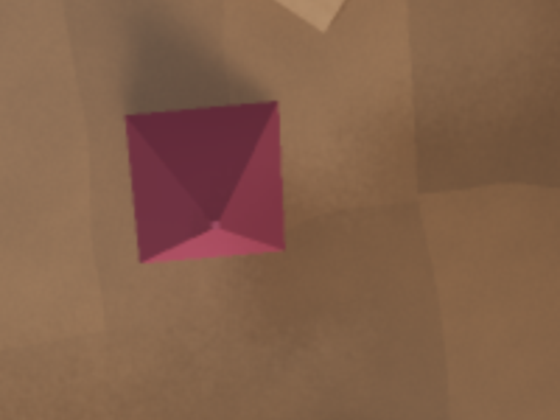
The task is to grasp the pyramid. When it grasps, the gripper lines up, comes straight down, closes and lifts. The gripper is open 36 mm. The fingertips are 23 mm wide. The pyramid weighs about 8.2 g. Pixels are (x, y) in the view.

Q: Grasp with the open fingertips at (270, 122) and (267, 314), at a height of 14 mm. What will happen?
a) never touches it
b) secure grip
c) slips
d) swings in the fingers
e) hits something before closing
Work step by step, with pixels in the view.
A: Way in: clear.
The fingers overlap it by 16 mm from their tips.
Width at the pads: 16 mm
Once gripped, the pads press on it about 25° from head-on.
Weight: about 8.2 g
Center of mass: (209, 194), 4 mm horizontally from the middle of where it's gripped
The pads can hold that.
Answer: b
